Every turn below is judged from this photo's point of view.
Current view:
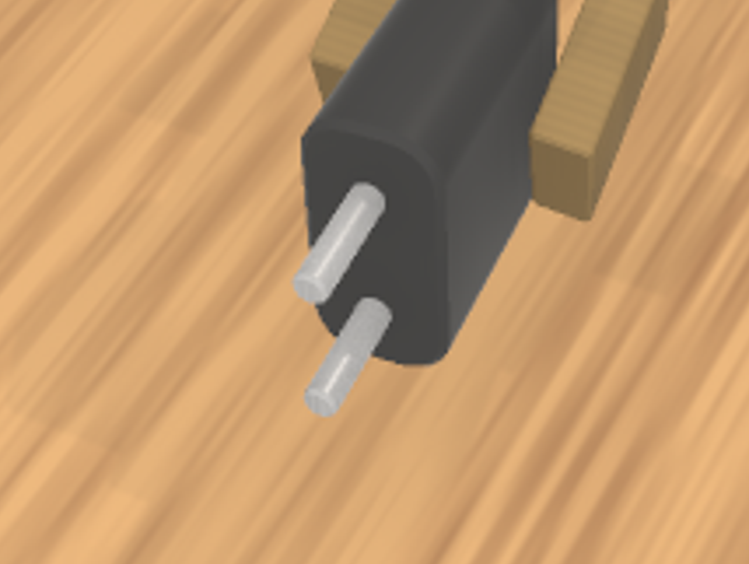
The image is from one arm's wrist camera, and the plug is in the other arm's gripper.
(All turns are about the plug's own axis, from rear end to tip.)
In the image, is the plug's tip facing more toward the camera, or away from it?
Toward

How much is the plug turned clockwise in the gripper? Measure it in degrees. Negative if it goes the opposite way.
-8
